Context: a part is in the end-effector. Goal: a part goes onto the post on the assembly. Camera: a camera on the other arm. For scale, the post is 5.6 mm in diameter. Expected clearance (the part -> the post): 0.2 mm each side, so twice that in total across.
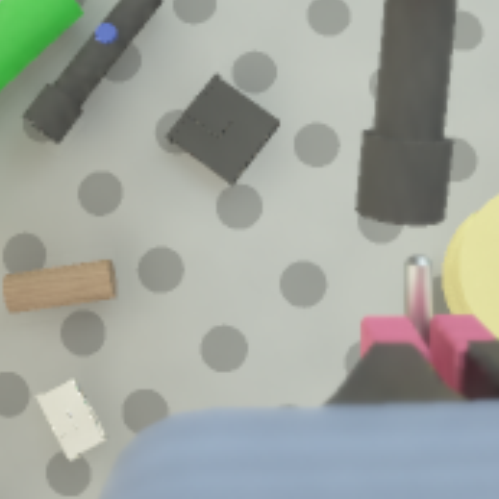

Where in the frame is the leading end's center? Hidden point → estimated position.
x=400, y=214

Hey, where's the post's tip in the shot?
x=418, y=255

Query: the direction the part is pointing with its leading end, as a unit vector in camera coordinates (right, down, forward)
[-0.07, 0.96, 0.26]

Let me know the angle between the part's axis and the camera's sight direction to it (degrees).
77 degrees

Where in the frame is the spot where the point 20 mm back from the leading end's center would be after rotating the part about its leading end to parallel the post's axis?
x=399, y=109

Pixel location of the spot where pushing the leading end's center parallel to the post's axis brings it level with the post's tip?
x=399, y=254

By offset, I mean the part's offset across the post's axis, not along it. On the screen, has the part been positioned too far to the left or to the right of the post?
It has been positioned too far to the left.

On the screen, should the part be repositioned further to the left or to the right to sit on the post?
It should be repositioned further to the right.

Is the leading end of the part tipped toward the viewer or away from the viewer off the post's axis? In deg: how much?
away, 2 degrees

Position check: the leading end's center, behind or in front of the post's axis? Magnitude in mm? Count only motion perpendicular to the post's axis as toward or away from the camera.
Hard to tell from this view: probably between 2.0 mm in front and 9.0 mm behind. I'd look again from closer, or from another side.

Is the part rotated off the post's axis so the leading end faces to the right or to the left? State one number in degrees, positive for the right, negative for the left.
-6

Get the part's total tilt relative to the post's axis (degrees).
6 degrees
